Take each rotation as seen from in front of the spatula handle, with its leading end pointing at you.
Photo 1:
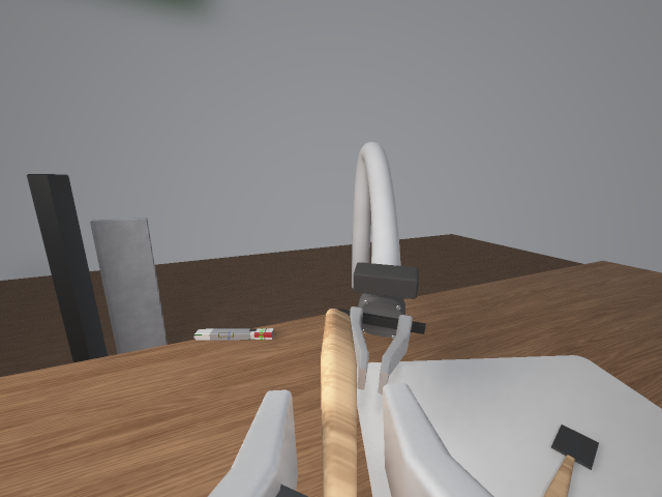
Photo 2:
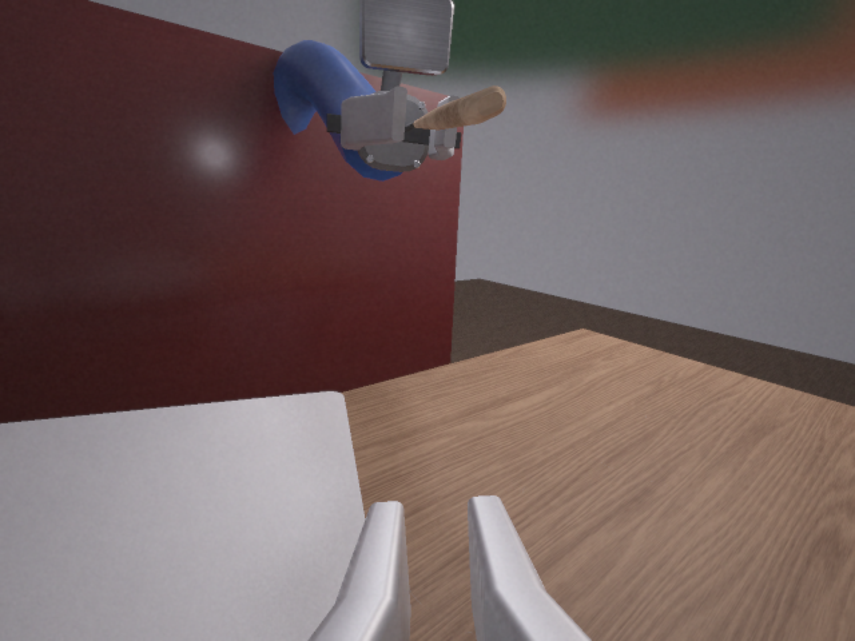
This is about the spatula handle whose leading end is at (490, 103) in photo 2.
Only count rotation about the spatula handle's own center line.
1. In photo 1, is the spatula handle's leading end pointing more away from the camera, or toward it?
away
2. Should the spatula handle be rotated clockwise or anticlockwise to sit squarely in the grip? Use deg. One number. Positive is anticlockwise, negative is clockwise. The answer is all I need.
-29
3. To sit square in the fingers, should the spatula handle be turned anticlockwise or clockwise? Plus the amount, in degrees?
29° clockwise
